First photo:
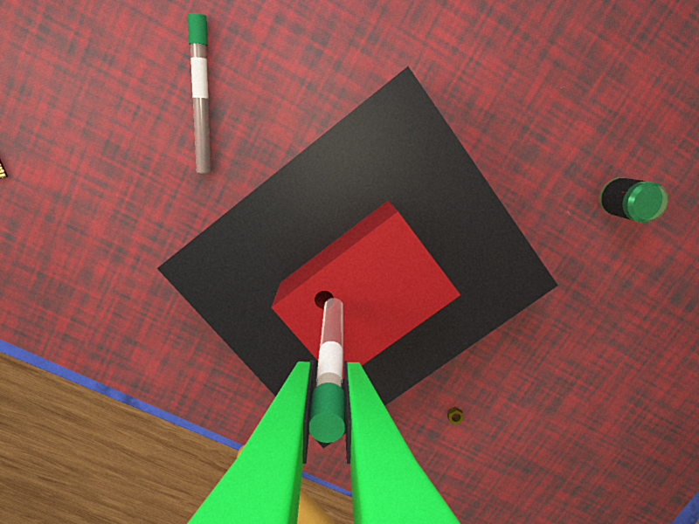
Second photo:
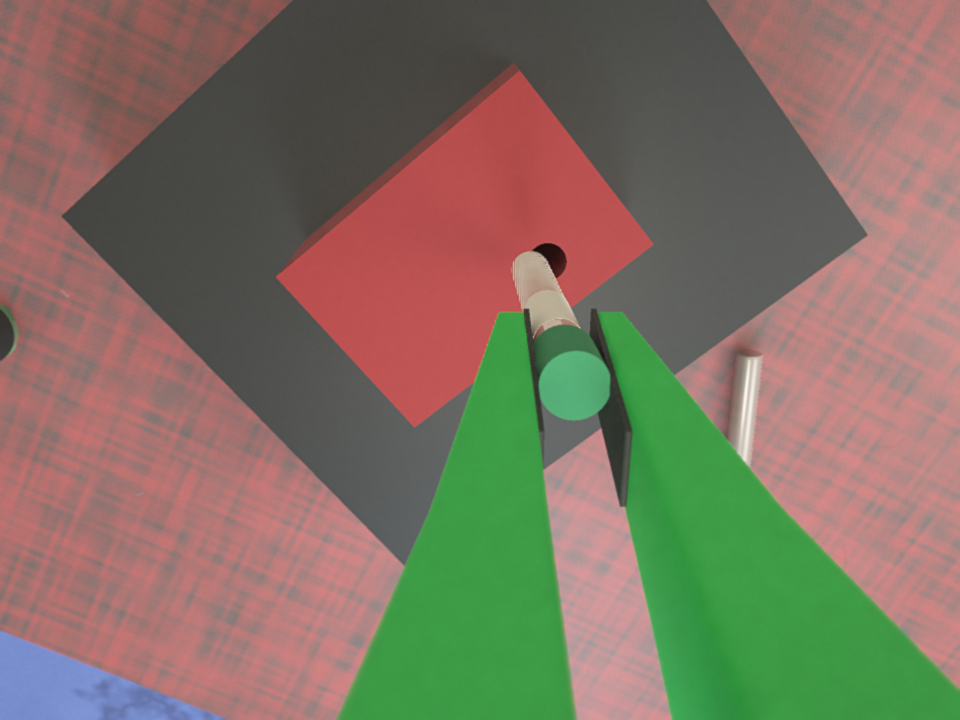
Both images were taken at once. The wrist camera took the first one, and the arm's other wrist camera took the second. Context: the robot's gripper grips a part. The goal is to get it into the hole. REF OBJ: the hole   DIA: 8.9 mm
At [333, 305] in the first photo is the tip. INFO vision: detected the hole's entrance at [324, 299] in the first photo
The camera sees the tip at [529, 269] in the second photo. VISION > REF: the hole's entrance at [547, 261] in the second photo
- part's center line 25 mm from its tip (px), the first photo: [332, 331]
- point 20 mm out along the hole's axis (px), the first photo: [323, 315]
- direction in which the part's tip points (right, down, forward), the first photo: [-0.01, -0.31, 0.95]
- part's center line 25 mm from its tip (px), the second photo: [539, 293]
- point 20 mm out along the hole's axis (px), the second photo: [553, 285]
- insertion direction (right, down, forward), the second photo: [0.00, -0.34, 0.94]
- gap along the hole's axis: 7.2 mm
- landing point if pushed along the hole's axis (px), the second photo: [528, 261]
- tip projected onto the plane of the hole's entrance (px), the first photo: [333, 300]
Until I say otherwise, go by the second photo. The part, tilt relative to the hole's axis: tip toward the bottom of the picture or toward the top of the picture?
down
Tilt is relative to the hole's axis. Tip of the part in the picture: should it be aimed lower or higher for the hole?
higher
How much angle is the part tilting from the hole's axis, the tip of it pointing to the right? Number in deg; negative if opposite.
-1
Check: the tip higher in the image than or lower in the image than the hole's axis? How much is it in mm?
0.2 mm higher
